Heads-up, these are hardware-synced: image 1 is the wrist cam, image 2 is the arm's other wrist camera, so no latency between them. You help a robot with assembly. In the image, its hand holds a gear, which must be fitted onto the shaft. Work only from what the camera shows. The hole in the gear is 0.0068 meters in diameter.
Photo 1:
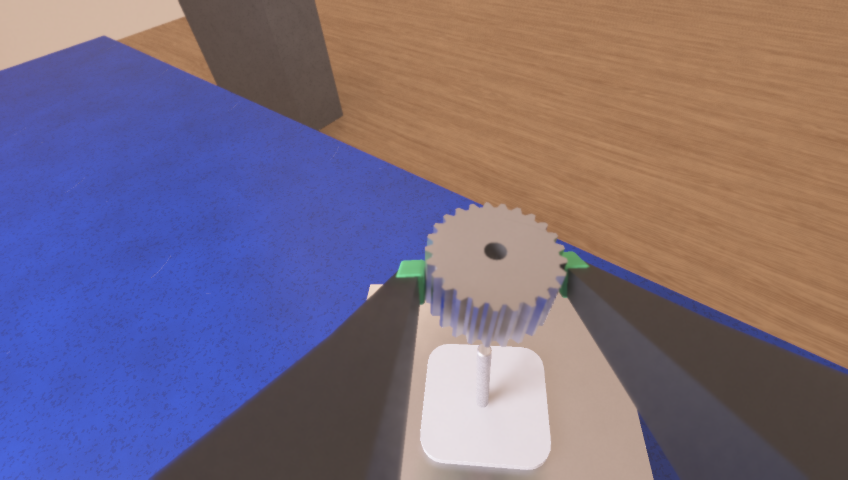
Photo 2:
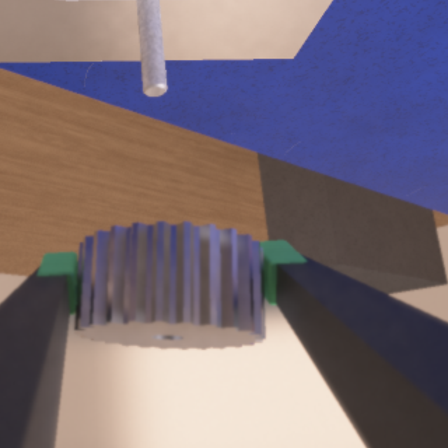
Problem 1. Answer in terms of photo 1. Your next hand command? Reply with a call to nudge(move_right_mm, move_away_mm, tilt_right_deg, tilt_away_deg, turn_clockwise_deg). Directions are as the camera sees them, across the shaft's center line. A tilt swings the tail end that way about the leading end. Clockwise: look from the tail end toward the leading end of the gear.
nudge(-0.2, 1.7, -6, 2, 0)
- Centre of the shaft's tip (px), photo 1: (484, 349)
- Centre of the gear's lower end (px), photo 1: (487, 290)
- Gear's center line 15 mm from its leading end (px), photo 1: (493, 261)
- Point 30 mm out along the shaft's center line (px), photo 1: (486, 305)
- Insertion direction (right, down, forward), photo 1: [0.07, 0.68, 0.73]
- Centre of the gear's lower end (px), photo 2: (168, 250)
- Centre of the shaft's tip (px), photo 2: (155, 91)
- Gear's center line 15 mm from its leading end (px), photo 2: (167, 316)
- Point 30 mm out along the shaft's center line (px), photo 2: (164, 206)
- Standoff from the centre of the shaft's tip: 41.0 mm
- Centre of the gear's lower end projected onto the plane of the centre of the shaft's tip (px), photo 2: (155, 88)
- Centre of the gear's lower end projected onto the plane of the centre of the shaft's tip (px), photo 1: (484, 353)

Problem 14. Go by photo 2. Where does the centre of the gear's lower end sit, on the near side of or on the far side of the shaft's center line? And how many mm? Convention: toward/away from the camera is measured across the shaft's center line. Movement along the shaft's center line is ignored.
Near side, 1.7 mm

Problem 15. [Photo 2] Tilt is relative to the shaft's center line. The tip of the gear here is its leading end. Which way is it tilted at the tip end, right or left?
right

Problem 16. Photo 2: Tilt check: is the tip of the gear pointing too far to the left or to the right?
right
